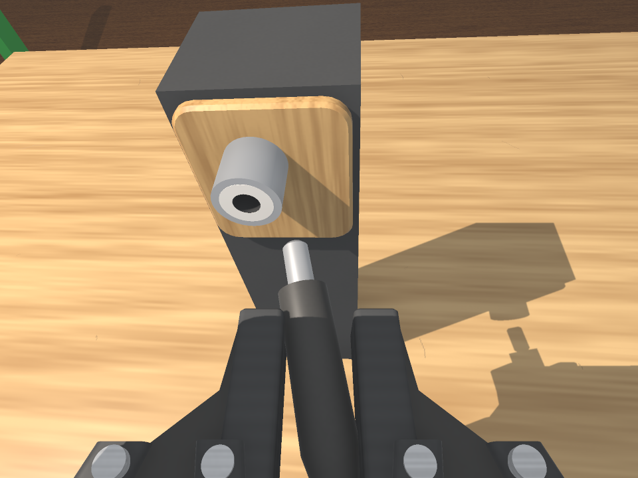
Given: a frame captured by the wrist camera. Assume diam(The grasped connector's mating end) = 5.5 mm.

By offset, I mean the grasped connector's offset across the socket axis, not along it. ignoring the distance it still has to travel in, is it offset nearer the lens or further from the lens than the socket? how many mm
further from the lens, 8.2 mm
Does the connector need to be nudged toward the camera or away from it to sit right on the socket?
Toward it
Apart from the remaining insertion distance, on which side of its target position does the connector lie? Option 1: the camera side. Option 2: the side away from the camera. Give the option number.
2
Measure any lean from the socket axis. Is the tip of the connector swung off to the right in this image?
No.
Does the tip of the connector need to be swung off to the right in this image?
Yes.
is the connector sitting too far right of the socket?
yes
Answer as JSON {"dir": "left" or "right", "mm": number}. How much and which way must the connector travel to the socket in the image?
{"dir": "left", "mm": 11.3}
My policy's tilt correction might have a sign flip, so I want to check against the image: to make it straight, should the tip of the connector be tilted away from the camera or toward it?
The tip should be tilted away from the camera.
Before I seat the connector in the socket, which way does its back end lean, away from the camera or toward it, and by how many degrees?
Away from the camera, by 3 degrees.
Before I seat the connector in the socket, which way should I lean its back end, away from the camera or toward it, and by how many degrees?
Toward the camera, by 3 degrees.
